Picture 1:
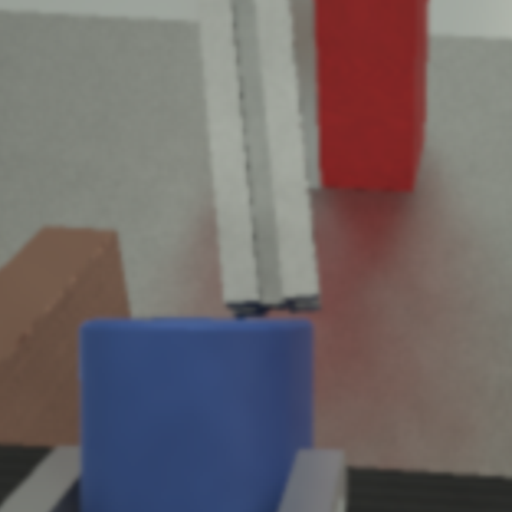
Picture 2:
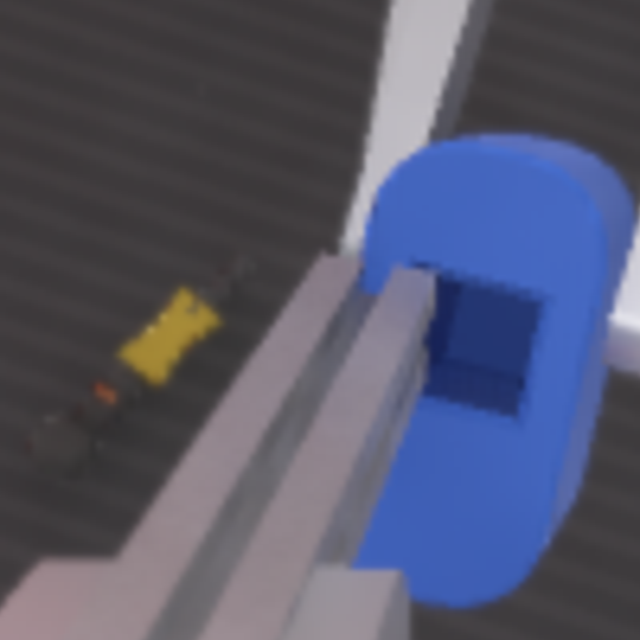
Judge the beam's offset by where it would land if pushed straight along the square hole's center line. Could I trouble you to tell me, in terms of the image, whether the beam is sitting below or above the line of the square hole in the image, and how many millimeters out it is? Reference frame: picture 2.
Above, 3 mm

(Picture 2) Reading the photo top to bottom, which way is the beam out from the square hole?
Toward the top

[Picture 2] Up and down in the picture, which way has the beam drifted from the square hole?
Up

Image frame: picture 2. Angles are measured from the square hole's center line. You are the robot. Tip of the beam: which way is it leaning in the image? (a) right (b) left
b

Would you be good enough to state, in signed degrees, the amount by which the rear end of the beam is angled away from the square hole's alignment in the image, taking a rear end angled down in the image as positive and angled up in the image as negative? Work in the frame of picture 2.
+11°

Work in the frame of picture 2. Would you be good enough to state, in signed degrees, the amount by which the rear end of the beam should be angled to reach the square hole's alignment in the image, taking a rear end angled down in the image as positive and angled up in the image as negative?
-11°

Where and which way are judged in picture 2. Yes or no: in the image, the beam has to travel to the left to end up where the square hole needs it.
No

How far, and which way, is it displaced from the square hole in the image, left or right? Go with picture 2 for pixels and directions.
8 mm left
